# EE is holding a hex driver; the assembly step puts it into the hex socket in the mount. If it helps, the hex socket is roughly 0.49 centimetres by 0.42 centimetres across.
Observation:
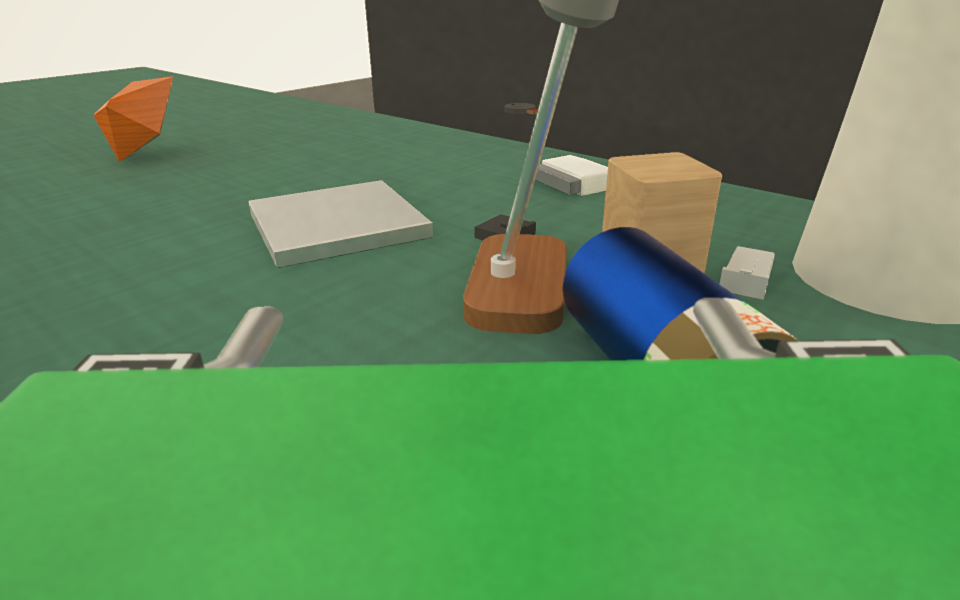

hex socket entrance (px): (503,258)
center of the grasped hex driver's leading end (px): (506,256)
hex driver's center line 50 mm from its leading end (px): (544,118)
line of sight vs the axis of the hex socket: 65°
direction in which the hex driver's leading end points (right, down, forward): [-0.19, 0.73, 0.66]
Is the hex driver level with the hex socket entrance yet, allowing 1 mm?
yes
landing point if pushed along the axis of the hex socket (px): (506,258)
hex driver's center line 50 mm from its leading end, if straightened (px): (507,102)
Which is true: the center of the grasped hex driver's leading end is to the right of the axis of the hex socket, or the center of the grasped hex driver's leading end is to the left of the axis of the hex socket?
right
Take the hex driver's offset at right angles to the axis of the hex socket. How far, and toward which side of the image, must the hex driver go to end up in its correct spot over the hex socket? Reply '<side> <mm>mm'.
left 1mm
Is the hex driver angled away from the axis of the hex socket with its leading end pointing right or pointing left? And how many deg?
left, 12°
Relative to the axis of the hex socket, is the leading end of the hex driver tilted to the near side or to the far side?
far side
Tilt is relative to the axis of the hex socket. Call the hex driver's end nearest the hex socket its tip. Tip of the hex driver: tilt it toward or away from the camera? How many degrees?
Toward, 13°
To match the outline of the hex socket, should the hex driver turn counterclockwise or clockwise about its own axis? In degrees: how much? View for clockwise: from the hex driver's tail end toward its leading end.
Can't tell exactly from this view: probably between 1° clockwise and 35° counterclockwise. A closer look or another angle would help.
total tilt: 18°
